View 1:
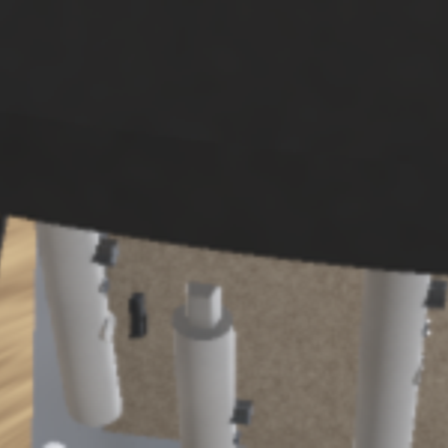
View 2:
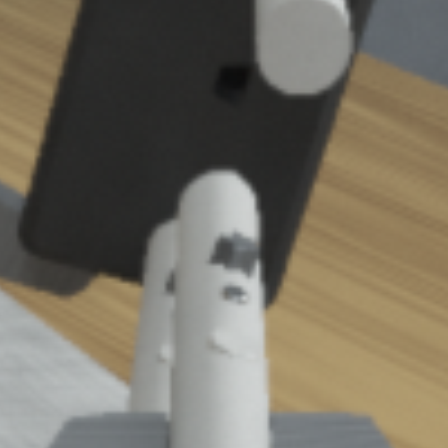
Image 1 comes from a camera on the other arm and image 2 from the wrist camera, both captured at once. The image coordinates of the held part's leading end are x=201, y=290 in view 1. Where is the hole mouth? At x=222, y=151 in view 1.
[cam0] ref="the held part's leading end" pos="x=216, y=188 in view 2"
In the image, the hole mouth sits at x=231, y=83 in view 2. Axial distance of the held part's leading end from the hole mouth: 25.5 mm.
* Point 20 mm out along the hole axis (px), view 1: x=227, y=264
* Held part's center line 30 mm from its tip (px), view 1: x=206, y=416
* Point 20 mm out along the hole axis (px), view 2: x=230, y=139
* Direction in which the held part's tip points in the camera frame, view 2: [-0.01, -0.25, 0.97]
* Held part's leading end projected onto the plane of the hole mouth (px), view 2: x=219, y=111
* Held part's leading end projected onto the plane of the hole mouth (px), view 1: x=192, y=149
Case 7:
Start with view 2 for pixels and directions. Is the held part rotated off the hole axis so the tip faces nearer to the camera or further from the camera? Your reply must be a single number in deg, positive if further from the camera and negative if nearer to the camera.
-1.4
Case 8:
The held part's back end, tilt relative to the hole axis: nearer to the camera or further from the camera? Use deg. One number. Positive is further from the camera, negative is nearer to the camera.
+1.4
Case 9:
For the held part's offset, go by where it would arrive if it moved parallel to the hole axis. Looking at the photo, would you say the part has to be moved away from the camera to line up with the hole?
No
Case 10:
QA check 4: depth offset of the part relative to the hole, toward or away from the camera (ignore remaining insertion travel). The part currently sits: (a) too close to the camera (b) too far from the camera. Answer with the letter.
b
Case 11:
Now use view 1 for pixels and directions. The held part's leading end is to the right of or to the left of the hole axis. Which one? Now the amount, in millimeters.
Left, 4 mm
